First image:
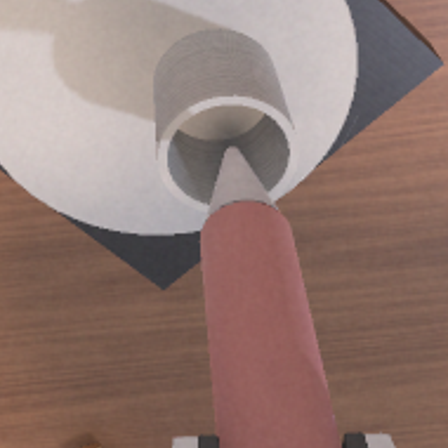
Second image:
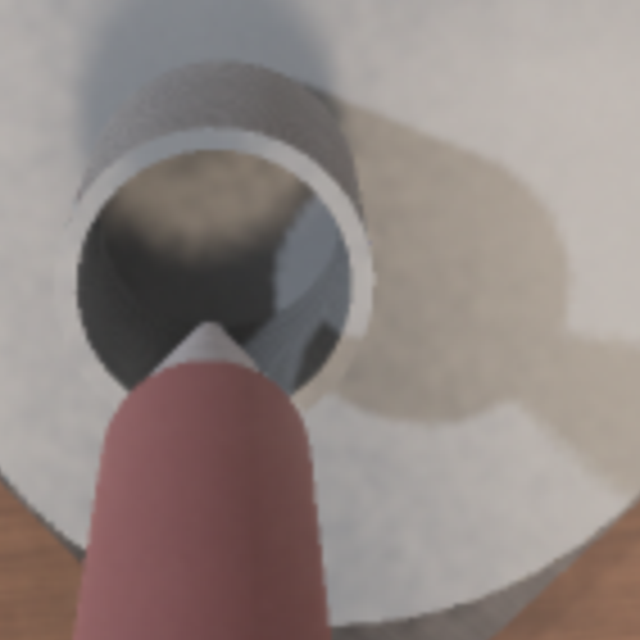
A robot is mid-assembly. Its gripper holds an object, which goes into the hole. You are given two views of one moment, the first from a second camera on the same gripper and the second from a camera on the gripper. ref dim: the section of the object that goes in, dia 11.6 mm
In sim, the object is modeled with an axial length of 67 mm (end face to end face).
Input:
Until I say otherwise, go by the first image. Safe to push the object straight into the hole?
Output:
Yes. It's lined up and straight, so push it straight in.
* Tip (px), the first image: (232, 153)
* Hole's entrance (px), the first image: (228, 157)
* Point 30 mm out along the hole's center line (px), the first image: (254, 295)
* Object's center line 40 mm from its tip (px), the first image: (264, 357)
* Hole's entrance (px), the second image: (214, 285)
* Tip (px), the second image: (208, 338)
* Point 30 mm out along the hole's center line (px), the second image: (199, 464)
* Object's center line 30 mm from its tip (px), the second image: (204, 543)
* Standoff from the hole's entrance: 2.9 mm
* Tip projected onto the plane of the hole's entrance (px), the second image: (210, 324)
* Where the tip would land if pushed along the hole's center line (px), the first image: (230, 142)
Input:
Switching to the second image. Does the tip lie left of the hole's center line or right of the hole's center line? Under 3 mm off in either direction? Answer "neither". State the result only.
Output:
neither
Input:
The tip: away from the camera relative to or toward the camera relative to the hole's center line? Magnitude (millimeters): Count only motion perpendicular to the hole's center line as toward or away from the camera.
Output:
Away, 2.8 mm
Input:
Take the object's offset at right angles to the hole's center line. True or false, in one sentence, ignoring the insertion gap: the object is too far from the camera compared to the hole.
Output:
True, it is too far from the camera.
